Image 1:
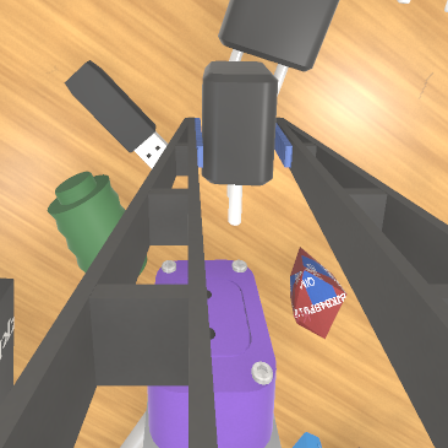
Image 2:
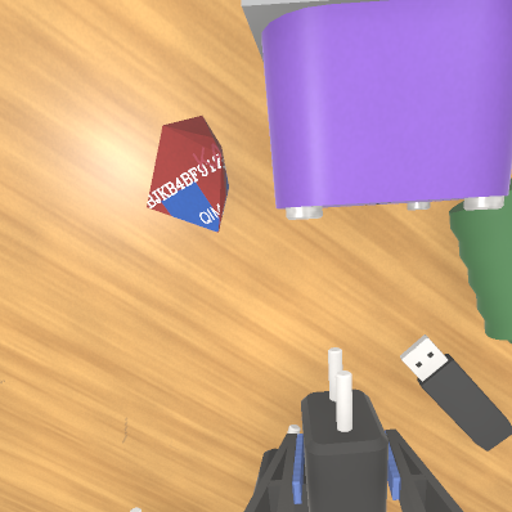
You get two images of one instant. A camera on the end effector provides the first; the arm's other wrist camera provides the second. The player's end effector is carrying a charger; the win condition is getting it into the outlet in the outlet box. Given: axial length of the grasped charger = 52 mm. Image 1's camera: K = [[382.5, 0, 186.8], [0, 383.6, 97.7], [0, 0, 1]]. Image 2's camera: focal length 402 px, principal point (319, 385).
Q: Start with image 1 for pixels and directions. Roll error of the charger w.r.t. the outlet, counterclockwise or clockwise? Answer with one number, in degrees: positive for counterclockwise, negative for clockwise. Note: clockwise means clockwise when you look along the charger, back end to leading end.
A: -5
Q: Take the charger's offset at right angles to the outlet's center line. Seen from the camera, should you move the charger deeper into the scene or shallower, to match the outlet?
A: Shallower
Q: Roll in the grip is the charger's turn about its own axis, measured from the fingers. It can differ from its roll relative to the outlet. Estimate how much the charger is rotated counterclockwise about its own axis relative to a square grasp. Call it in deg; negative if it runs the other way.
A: -5
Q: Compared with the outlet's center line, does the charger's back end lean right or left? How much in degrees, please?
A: 0 degrees
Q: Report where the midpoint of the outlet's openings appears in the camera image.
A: (206, 312)
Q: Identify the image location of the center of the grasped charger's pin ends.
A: (233, 209)
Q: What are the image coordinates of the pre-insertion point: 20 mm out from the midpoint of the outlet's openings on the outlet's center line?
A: (206, 266)
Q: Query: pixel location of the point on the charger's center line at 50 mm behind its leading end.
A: (237, 74)
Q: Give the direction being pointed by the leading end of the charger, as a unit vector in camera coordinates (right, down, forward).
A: [0.00, 0.98, 0.21]
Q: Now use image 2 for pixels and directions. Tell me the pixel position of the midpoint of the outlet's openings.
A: (378, 203)
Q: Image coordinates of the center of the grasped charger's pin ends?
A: (339, 360)
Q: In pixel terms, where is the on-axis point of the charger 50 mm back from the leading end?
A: (342, 499)
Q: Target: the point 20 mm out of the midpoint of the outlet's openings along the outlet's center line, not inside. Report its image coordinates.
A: (377, 291)
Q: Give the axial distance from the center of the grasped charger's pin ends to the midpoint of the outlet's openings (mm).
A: 39.9 mm
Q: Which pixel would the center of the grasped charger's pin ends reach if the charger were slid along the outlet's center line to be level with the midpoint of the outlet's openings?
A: (334, 206)
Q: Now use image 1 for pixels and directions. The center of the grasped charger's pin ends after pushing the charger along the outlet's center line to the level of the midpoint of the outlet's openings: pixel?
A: (231, 301)
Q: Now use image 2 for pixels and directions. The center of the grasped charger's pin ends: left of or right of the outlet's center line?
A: left
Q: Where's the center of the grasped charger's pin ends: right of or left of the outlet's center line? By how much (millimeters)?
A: left, 10.4 mm
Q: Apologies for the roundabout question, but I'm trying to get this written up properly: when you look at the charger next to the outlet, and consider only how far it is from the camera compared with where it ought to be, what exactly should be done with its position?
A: Move it closer to the camera
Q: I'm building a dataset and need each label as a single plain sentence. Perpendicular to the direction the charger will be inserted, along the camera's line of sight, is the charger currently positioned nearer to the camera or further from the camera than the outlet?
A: It is positioned further from the camera.
